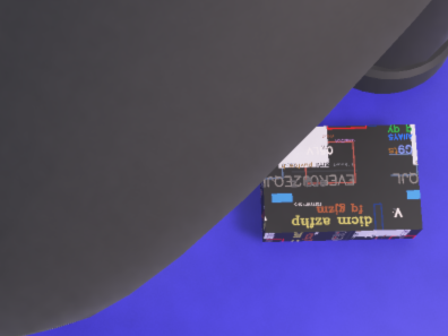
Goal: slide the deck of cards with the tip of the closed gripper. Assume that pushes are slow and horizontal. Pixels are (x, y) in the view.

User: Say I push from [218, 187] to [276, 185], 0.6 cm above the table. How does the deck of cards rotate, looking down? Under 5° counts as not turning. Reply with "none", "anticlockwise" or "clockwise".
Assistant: none

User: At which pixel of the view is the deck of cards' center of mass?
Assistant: [337, 183]

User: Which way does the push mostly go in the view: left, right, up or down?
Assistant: right
